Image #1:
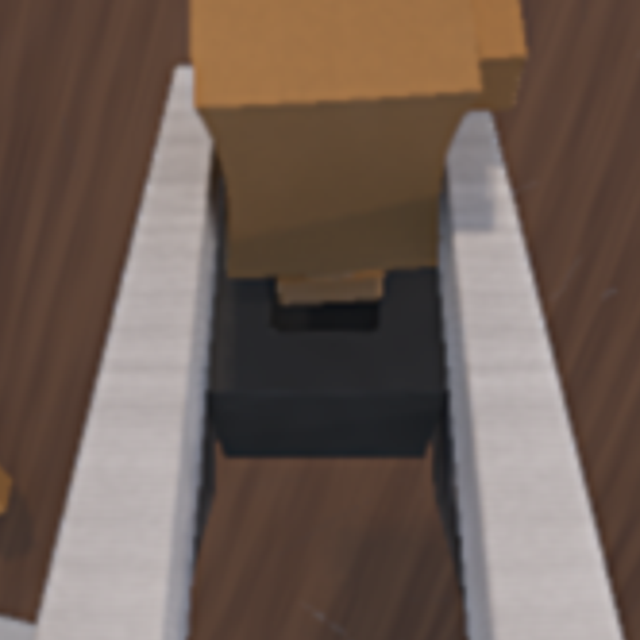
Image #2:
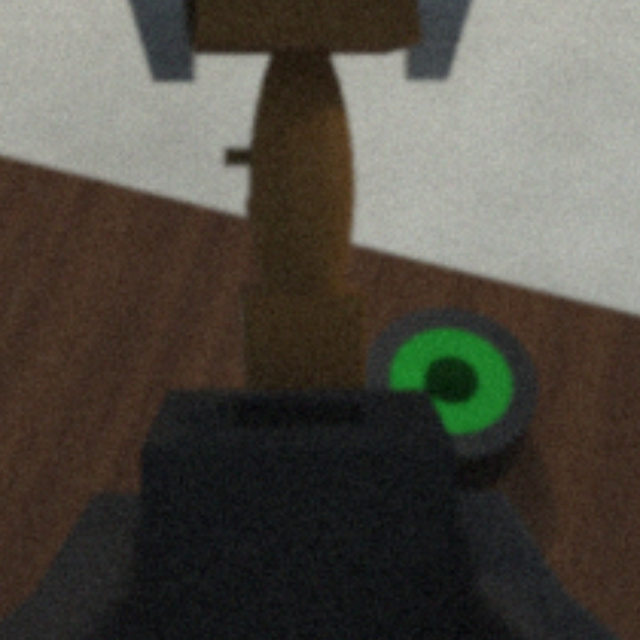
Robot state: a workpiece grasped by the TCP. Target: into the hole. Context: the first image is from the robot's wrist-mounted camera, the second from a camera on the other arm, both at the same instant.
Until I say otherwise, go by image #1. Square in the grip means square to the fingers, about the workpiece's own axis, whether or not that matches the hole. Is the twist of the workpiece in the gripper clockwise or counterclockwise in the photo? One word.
counterclockwise
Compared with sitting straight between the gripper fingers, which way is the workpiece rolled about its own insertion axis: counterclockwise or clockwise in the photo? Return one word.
counterclockwise
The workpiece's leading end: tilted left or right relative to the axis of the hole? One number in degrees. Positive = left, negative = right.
0
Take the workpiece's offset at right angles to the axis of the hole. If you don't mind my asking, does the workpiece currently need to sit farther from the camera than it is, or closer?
closer
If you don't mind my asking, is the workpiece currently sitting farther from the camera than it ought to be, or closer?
farther
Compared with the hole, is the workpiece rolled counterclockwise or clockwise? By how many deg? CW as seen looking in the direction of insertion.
Counterclockwise, 4°
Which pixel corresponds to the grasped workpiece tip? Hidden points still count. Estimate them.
(327, 255)
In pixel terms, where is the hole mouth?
(324, 280)
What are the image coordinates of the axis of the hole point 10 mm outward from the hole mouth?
(323, 253)
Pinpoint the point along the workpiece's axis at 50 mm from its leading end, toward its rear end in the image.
(326, 65)
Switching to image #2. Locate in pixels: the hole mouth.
(297, 413)
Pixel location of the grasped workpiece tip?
(301, 379)
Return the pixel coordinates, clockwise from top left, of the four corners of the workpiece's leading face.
(243, 370), (351, 369), (363, 388), (246, 390)
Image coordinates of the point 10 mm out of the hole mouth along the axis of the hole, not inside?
(297, 302)
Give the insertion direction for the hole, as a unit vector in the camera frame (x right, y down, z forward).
[0.01, 1.00, 0.08]
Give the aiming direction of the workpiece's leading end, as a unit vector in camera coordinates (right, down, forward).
[0.01, 1.00, 0.08]
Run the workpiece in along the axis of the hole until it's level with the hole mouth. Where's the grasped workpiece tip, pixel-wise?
(301, 408)
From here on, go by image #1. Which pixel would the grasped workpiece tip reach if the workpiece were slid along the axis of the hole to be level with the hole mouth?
(327, 262)
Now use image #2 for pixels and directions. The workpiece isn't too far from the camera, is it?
Yes, it is.
